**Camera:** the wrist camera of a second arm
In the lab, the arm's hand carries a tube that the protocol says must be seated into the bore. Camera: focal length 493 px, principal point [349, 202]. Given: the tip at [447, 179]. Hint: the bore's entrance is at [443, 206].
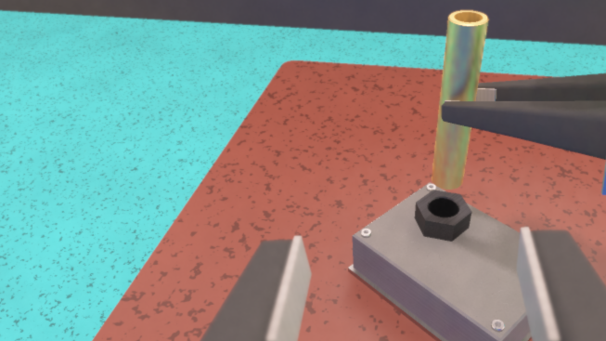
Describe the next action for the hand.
It's lined up and straight, so push it straight in.
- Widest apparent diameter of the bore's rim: 31 px
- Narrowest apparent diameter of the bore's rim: 20 px
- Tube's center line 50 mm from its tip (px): [458, 93]
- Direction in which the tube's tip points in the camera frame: [0.03, 0.76, 0.65]
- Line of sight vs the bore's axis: 49°
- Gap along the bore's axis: 18.8 mm
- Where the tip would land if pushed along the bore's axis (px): [443, 206]
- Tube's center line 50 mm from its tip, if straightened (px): [458, 93]
